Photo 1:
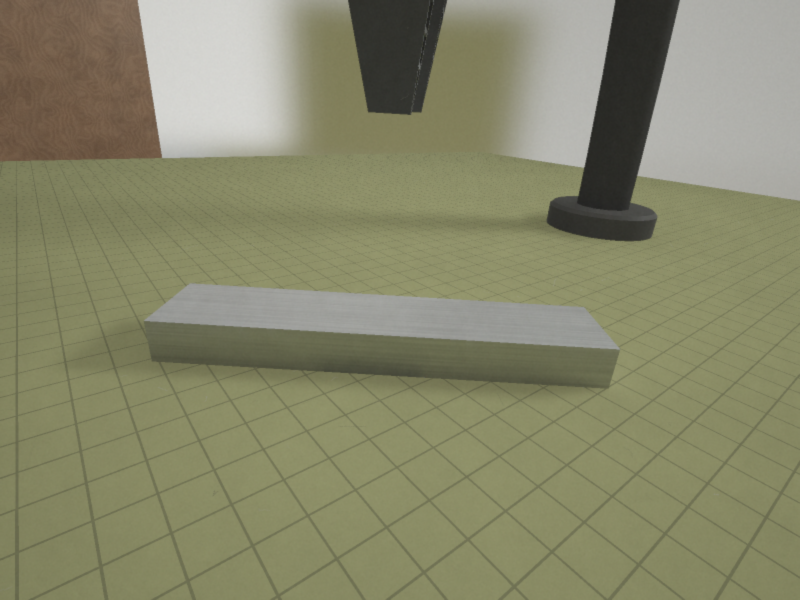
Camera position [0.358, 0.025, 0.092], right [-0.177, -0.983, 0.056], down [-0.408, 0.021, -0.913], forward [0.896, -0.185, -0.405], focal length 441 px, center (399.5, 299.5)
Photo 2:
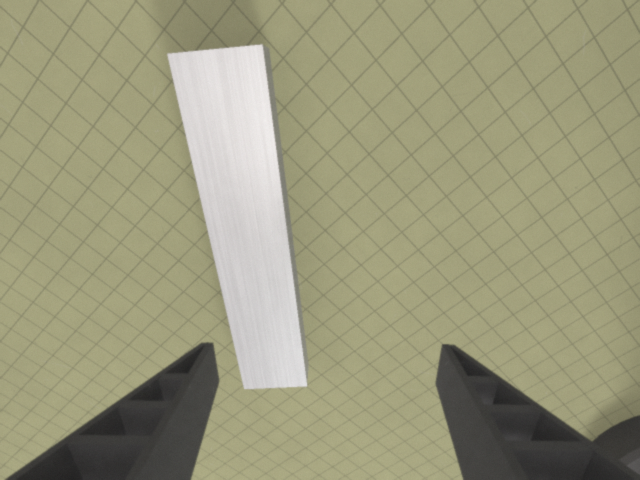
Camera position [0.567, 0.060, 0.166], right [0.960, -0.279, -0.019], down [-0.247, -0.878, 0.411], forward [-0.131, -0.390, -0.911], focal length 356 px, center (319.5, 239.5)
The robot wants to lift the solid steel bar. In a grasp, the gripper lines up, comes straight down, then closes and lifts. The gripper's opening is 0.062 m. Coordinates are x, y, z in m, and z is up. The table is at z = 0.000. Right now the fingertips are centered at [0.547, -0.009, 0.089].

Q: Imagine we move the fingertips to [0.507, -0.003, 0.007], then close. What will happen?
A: It's held firmly, and lifts cleanly.

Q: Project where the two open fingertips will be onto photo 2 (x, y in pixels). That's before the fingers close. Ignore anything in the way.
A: [184, 250] and [308, 250]

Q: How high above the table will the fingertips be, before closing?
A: 0.007 m
